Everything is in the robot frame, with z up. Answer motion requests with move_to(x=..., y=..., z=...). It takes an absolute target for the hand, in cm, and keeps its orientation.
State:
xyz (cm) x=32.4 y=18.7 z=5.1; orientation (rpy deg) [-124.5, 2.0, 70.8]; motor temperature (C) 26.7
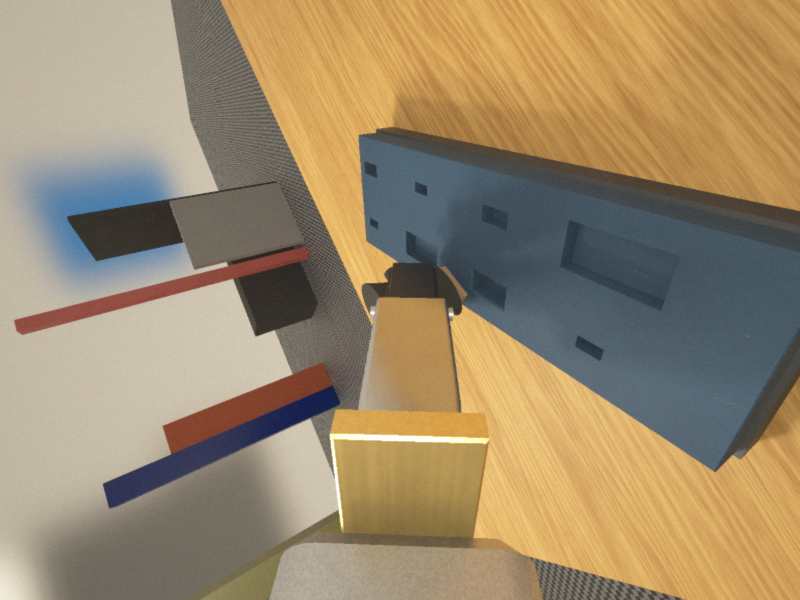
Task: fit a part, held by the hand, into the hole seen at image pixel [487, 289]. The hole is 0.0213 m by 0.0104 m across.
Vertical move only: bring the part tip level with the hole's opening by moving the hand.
move_to(x=32.4, y=18.7, z=5.1)

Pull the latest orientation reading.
[-124.5, 2.0, 70.8]
